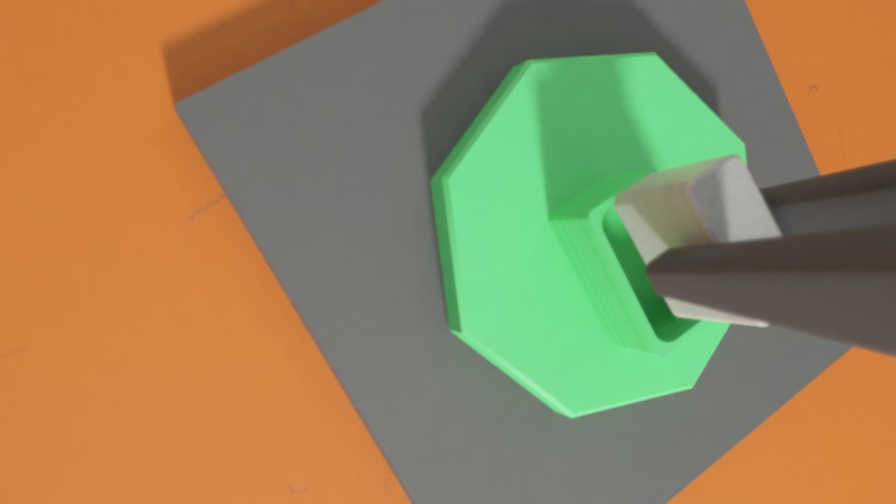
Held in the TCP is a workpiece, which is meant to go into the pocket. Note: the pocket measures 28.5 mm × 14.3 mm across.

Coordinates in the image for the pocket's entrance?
(658, 264)
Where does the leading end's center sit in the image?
(665, 244)
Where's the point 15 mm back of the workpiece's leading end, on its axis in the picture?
(714, 242)
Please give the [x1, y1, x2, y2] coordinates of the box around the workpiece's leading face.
[612, 173, 716, 316]
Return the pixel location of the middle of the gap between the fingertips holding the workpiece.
(702, 242)
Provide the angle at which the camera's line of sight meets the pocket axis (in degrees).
36°
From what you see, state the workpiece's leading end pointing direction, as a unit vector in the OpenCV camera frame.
[-0.25, 0.02, 0.97]
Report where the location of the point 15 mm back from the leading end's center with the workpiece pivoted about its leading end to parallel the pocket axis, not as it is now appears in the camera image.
(723, 245)
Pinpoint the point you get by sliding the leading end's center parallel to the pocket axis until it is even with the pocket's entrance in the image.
(648, 244)
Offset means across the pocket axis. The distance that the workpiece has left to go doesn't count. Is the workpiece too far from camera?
No
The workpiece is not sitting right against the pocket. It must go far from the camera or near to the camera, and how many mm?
Far from the camera, by 2.2 mm.
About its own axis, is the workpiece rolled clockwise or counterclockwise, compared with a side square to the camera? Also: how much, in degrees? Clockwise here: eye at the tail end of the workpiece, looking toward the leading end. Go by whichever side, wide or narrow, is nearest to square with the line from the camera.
Counterclockwise, 28°
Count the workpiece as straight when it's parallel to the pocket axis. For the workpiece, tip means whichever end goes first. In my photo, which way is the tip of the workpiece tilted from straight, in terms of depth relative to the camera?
Away from the camera
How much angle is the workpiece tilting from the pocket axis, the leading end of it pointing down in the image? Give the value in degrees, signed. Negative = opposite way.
2
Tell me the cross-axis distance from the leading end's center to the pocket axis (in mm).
4.2 mm
